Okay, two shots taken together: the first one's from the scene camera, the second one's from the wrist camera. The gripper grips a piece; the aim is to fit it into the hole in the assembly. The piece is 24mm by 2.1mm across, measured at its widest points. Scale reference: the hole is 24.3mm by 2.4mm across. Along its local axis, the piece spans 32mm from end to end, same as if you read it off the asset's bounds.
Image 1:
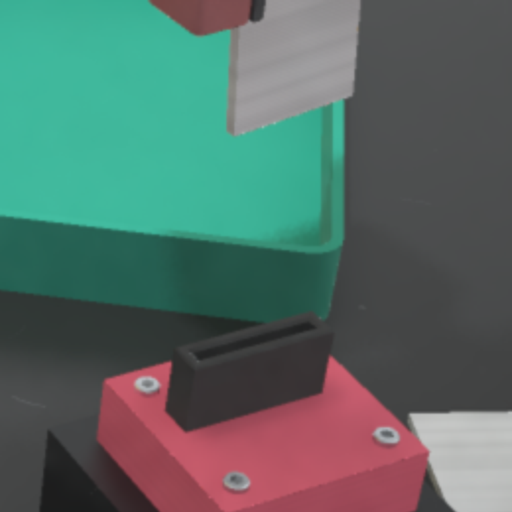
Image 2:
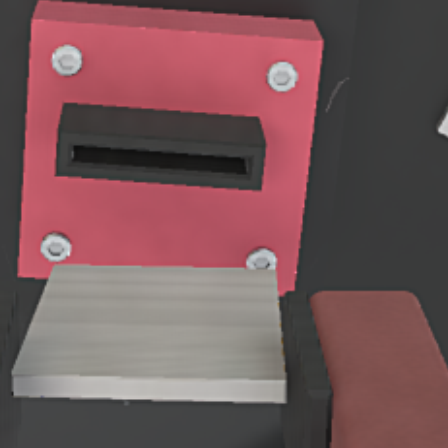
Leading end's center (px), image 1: (290, 114)
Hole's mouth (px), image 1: (255, 338)
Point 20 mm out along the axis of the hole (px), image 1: (272, 240)
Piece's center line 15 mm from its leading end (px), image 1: (295, 27)
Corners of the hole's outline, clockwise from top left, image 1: (191, 350), (309, 318), (317, 326), (199, 358)
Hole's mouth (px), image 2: (160, 161)
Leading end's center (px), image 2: (164, 275)
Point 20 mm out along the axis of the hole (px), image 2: (161, 211)
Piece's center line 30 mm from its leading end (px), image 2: (149, 380)
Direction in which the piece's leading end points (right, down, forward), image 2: [0.05, -0.23, 0.97]
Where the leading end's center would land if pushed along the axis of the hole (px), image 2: (161, 153)
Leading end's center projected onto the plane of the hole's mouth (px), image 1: (252, 334)

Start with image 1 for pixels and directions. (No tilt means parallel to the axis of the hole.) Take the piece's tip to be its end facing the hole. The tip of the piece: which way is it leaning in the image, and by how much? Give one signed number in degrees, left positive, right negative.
-5°

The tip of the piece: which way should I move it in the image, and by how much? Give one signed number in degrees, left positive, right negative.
5°

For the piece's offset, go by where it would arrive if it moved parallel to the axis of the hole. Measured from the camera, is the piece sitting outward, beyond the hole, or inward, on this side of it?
Outward

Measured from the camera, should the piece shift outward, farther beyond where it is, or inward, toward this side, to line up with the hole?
Inward
